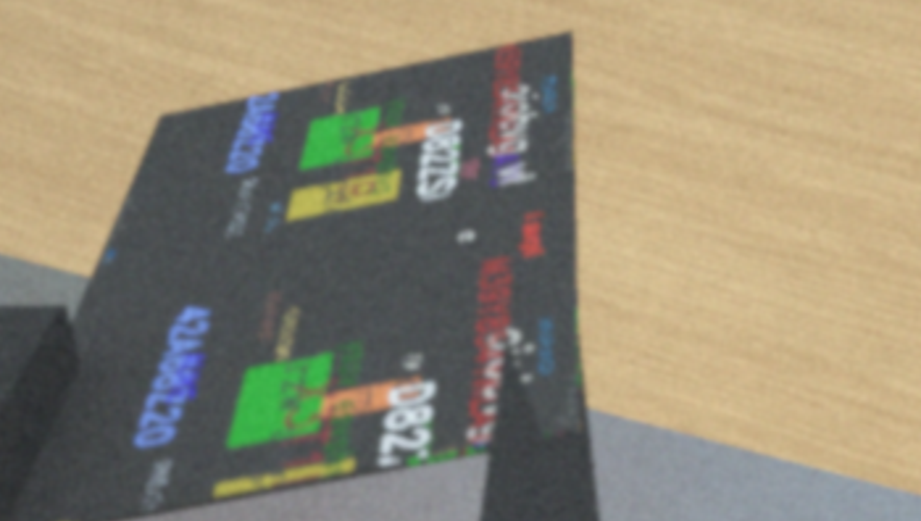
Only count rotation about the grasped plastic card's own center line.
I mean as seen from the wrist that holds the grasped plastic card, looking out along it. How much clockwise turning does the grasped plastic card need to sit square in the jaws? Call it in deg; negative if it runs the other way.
11
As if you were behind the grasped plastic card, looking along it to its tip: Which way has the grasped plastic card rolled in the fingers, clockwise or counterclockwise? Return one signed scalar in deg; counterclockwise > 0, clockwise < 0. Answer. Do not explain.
11
